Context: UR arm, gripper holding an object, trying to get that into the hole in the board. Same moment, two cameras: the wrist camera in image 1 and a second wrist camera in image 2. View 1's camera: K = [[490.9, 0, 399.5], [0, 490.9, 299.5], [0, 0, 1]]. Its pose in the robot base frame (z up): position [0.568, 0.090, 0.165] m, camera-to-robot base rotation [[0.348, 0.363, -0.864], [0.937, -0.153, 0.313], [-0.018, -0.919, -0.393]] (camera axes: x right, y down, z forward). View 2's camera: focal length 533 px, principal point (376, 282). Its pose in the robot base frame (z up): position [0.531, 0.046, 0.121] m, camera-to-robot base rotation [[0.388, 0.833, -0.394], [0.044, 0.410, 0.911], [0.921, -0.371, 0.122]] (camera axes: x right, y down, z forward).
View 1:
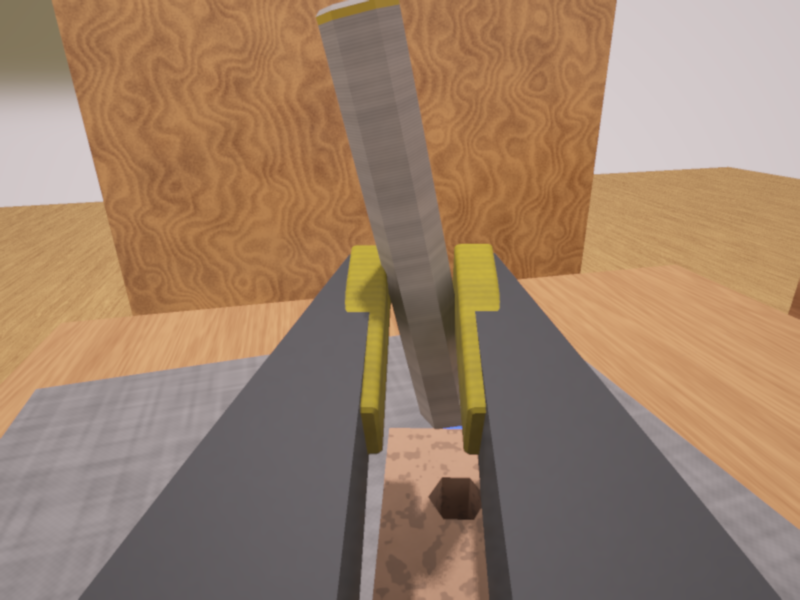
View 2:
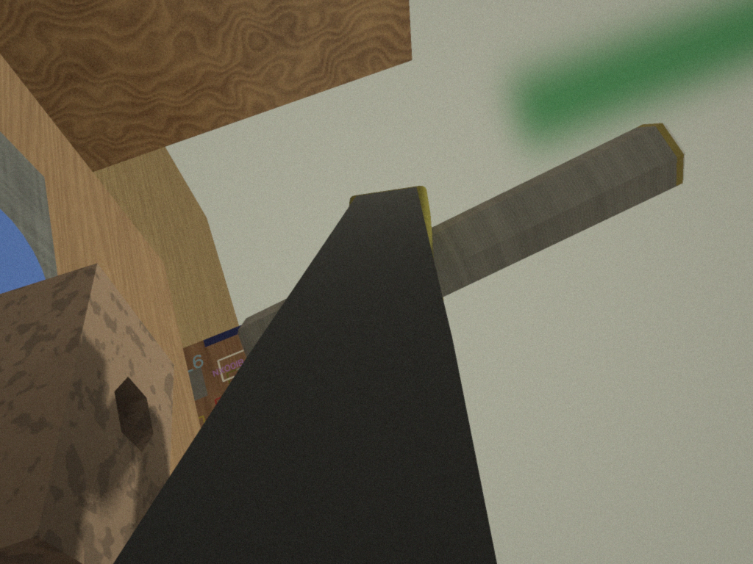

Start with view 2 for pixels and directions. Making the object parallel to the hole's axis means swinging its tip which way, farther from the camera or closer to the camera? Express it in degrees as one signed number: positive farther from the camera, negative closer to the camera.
-8.7
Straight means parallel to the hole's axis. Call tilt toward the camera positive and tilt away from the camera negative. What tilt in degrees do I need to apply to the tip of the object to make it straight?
+8.7°
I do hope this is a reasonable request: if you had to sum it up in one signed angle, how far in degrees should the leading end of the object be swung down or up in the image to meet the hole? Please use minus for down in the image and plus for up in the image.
+7.0°
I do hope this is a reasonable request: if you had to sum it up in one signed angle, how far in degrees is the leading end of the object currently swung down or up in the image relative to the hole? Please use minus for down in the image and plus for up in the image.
-7.0°
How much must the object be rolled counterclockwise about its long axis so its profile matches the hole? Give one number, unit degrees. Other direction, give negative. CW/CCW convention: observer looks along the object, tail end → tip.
-1.0
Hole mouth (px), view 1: (457, 497)
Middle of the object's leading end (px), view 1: (448, 412)
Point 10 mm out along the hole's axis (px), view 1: (459, 461)
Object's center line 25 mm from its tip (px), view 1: (421, 295)
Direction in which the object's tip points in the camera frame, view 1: [0.22, 0.86, 0.47]
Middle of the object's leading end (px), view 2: (254, 350)
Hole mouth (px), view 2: (134, 413)
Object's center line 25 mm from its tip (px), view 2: (402, 278)
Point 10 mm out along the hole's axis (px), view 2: (200, 391)
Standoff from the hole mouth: 19.4 mm
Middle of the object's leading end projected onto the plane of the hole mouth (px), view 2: (129, 391)
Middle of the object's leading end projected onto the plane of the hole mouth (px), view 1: (446, 486)
